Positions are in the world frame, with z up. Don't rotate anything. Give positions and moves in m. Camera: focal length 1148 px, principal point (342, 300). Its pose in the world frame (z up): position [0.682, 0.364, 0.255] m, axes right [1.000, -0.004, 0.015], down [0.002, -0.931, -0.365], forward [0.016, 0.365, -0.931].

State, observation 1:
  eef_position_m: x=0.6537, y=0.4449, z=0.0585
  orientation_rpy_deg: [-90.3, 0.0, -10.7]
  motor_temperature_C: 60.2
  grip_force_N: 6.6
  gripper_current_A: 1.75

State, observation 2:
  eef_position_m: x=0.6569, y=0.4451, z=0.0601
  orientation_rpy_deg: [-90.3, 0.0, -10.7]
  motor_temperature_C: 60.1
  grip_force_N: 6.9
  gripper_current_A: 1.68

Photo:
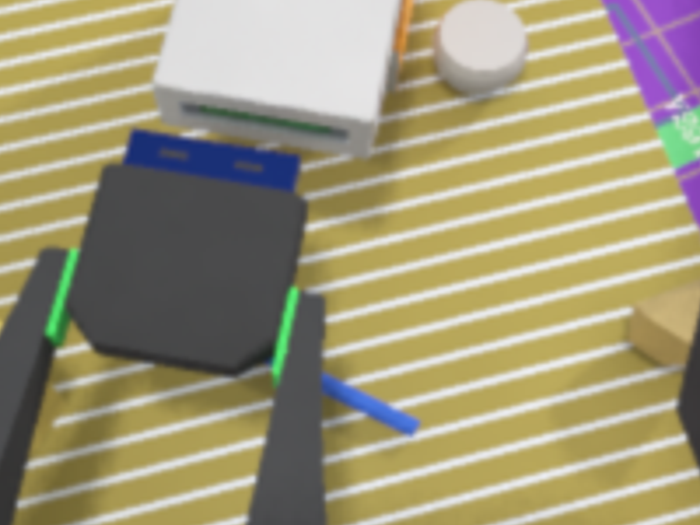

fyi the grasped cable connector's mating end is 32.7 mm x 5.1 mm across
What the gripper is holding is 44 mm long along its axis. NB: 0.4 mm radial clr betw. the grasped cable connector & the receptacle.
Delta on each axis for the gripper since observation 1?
x=0.0032, y=0.0002, z=0.0016
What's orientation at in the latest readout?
[-90.3, 0.0, -10.7]
